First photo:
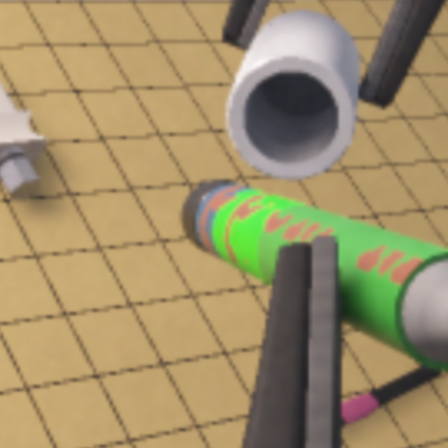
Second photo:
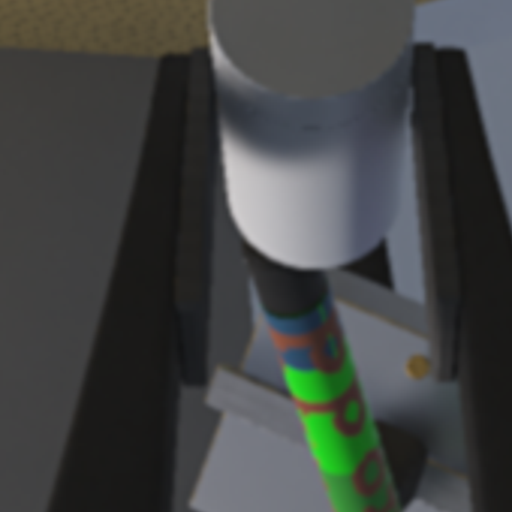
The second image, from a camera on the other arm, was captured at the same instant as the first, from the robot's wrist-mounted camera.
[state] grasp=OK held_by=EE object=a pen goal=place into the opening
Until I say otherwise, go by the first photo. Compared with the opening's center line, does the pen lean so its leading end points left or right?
left

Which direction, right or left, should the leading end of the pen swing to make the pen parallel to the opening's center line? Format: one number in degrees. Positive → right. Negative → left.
18

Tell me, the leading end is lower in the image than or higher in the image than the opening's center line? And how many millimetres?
5.6 mm lower

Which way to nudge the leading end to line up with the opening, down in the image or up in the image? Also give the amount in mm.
5.6 mm up

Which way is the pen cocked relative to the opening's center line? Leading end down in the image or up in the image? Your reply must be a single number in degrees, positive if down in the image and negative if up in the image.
11

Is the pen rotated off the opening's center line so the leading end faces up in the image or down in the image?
down
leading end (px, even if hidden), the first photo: (215, 215)
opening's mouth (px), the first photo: (291, 117)
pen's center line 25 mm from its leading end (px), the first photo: (260, 234)
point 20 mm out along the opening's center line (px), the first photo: (282, 153)
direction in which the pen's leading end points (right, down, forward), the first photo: [-0.31, 0.06, 0.95]
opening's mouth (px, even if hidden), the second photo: (315, 187)
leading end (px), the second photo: (275, 235)
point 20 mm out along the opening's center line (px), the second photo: (317, 265)
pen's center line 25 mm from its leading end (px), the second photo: (318, 363)
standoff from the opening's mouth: 29.7 mm
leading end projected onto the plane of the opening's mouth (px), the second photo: (268, 119)
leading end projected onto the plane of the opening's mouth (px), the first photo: (236, 155)

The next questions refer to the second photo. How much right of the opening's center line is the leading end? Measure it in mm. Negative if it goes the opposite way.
-4.9

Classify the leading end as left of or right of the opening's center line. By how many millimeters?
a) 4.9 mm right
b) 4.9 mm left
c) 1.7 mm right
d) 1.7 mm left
b
